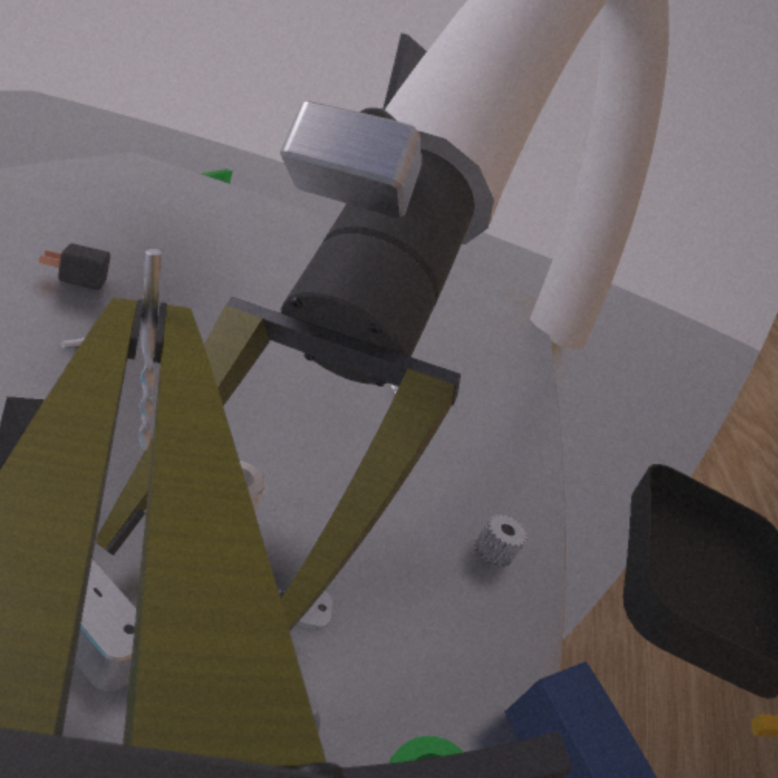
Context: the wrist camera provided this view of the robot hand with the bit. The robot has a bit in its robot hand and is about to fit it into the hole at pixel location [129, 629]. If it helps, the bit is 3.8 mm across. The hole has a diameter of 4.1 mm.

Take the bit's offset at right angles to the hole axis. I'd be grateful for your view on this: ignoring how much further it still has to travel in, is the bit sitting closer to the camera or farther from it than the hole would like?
farther

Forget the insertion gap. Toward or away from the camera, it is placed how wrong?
Too far away from the camera

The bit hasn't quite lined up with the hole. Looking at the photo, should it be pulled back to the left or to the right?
It should be pulled back to the right.

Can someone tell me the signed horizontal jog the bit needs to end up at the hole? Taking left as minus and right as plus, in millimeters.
+9.6 mm

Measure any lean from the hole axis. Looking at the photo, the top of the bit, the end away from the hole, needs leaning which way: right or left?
right

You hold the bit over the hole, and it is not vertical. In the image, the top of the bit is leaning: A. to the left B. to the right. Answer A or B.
A
